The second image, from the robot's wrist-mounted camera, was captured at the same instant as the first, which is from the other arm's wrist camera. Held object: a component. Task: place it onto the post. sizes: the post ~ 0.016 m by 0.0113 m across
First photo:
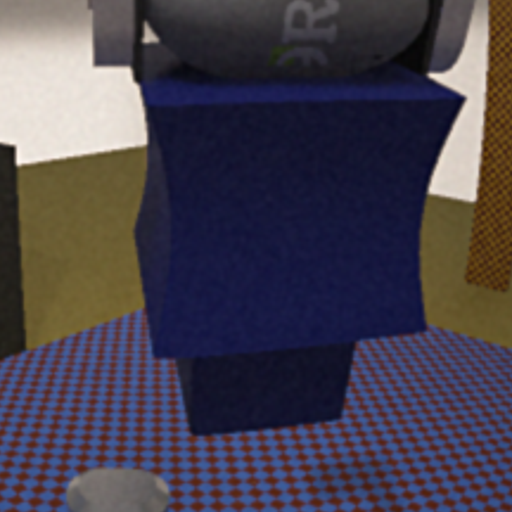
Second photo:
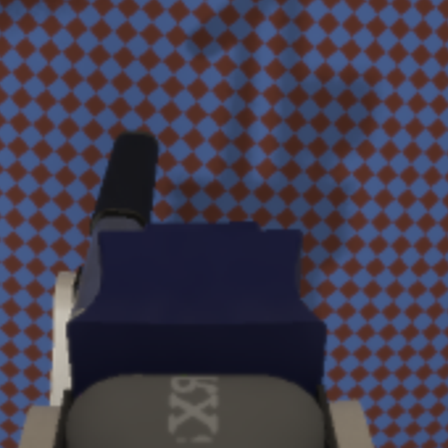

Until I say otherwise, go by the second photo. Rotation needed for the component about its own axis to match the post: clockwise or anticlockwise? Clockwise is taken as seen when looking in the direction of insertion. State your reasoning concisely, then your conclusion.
Across its leading end, its midline runs from [145, 263] to [260, 263]
Matched to the post, that would run from [145, 259] to [259, 267]
So it's rolled about 5° anticlockwise
=> clockwise
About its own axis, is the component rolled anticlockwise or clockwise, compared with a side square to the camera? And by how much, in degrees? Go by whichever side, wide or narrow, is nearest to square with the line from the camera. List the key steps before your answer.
Across its leading end, its midline runs from [145, 263] to [260, 263]
Square to the camera, that would run from [145, 261] to [260, 265]
So it's rolled about 2° anticlockwise
=> anticlockwise, 2 deg
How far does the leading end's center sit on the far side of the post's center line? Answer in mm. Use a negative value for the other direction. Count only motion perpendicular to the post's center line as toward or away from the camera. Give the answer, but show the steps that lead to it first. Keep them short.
The second photo: leading end at [202, 264], post at [98, 332]
The first photo: leading end at [255, 389], post at [117, 486]
Let g be the gap along the axis, d the offset away from the second photo's camera, and s the offset to the right in the second photo
s ≈ 23.3 mm
In the second photo it looks -20.4 mm out along the axis: 0.55 g + 0.83 d - 0.09 s = -20.4
In the first photo it looks 16.6 mm out along the axis: 0.66 g - 0.75 d - 0.05 s = 16.6
Solving: g = 1.1 mm, d = -22.8 mm
=> -22.8
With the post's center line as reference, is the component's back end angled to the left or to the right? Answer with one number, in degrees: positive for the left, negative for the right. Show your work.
Leading end at [202, 264]
50 mm back along its center line: [198, 393]
If it were straight, that would be at [208, 393]
The difference has a component of 10.4 px to the left
At about 5.8 px/mm, that's 10.4 / 5.8 = 1.8 mm
Its back end leans asin(1.8 / 50) = 2° that way, so its leading end points to the right
=> 2
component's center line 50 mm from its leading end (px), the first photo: [274, 118]
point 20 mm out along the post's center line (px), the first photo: [116, 388]
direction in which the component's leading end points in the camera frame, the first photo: [0.04, 0.91, 0.41]
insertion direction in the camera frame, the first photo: [0.00, 0.91, 0.41]
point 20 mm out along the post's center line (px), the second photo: [89, 378]
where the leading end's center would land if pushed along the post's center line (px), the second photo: [202, 261]
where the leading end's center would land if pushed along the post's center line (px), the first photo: [254, 394]
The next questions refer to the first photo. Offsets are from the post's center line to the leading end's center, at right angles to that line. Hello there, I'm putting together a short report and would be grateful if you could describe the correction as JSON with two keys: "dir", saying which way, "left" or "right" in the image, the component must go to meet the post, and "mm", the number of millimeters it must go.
{"dir": "left", "mm": 21.3}
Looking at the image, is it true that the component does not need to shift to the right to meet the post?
Yes
